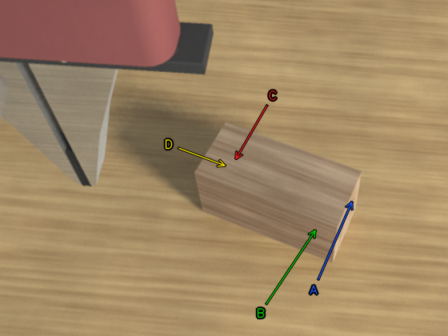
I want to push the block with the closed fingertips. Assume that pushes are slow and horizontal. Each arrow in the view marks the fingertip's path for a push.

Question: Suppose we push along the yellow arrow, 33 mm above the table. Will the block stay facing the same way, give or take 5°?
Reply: Yes
